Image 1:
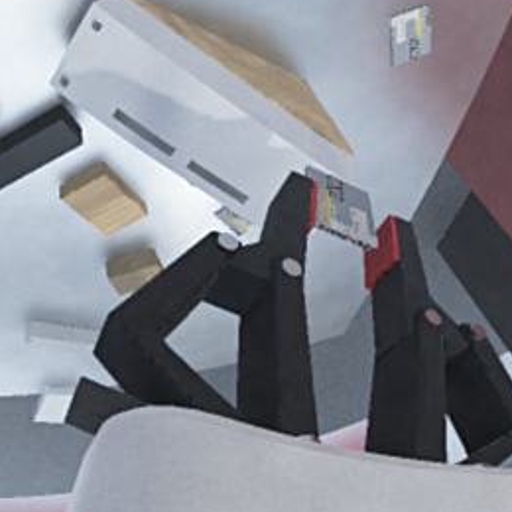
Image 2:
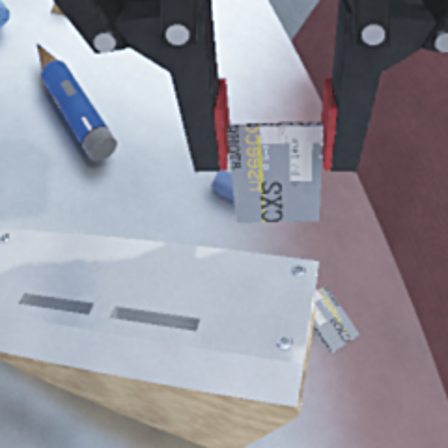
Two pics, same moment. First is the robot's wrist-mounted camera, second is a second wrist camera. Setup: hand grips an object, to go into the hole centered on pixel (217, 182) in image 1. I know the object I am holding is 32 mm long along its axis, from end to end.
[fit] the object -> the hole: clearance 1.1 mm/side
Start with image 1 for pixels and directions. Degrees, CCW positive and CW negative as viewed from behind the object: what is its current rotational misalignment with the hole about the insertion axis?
9.7°

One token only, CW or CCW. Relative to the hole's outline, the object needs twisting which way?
CW

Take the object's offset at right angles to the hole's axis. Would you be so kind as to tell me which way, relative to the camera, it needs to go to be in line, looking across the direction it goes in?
Away from the camera

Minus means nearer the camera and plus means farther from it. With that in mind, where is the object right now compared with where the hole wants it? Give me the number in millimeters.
-12.6 mm

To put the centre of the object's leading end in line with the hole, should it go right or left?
Left

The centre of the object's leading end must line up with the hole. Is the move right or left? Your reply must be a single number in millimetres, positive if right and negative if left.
-42.3

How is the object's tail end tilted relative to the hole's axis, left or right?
Left

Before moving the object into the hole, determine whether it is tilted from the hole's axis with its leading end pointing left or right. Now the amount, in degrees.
Right, 1.9 degrees
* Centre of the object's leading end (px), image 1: (337, 181)
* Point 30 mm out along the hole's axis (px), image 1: (204, 231)
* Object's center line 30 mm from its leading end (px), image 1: (340, 231)
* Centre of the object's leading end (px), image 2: (277, 220)
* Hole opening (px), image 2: (153, 318)
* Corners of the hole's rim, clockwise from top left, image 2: (114, 306), (200, 318), (196, 331), (109, 317)
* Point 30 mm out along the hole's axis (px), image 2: (131, 239)
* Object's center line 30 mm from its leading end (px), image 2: (275, 131)
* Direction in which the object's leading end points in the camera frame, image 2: [0.02, 0.59, 0.81]
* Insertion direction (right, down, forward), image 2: [-0.02, 0.57, 0.82]
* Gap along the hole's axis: 11.7 mm
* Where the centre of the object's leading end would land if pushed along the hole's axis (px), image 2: (276, 248)
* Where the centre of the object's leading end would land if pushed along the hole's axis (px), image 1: (334, 164)

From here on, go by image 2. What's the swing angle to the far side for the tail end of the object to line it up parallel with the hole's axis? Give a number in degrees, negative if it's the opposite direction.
-1.2

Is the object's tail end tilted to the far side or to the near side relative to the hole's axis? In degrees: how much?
Far side, 1.2 degrees
